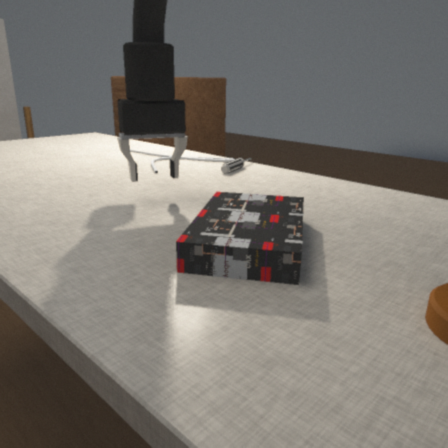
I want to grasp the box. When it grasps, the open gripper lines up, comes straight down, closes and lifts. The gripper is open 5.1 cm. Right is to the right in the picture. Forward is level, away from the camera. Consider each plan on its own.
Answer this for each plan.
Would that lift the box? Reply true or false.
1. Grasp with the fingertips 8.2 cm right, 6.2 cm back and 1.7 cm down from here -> false
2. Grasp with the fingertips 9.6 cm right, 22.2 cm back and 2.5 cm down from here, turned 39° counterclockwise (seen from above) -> false
